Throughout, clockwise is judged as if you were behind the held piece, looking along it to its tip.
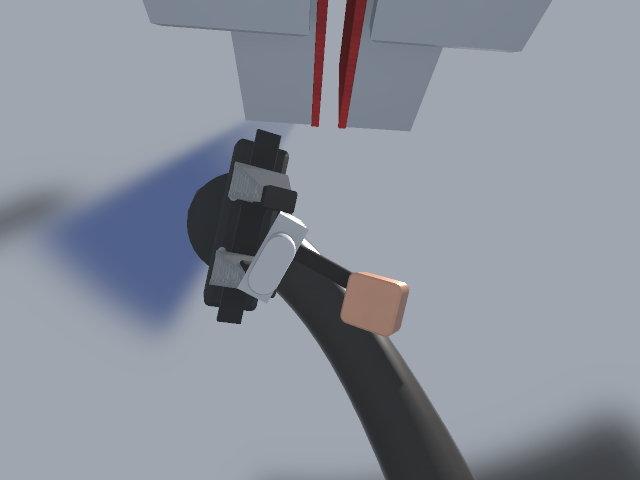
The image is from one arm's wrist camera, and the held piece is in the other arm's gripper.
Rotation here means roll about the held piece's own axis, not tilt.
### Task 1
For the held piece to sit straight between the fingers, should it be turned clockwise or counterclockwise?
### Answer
clockwise
